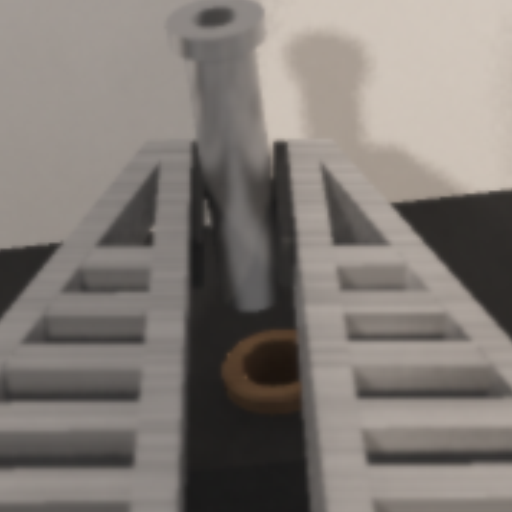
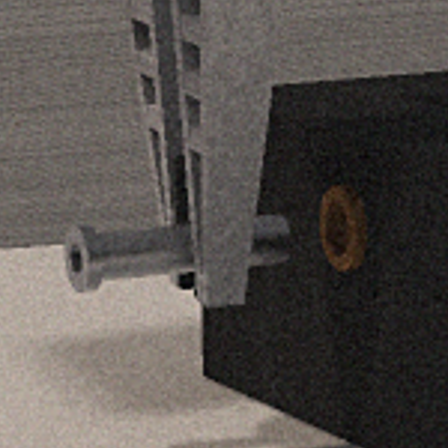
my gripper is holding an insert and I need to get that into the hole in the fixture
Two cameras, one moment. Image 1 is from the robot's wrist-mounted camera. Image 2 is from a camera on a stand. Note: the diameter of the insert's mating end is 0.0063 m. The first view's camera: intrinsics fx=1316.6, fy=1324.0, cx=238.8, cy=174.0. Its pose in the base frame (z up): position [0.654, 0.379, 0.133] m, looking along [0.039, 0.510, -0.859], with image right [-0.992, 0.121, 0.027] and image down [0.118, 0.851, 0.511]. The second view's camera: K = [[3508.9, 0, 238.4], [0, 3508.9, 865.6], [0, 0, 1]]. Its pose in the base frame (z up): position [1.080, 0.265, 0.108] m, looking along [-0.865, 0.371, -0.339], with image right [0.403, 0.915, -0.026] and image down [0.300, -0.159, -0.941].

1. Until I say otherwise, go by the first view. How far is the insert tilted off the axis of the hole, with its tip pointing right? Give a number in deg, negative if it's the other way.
0

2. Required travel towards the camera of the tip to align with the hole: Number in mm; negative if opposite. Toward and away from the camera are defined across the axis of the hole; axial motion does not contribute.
0.4

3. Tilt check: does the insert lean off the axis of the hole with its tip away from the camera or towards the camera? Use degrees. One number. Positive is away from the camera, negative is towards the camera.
0
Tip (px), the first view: [253, 291]
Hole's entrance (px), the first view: [277, 361]
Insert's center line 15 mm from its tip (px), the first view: [234, 157]
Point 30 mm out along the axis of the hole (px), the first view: [241, 94]
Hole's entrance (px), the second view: [336, 228]
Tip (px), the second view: [281, 238]
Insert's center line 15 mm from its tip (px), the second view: [175, 249]
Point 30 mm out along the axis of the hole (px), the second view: [126, 249]
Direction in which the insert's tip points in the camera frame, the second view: [0.91, -0.16, 0.37]
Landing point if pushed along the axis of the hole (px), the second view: [340, 232]
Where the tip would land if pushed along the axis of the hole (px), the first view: [263, 361]
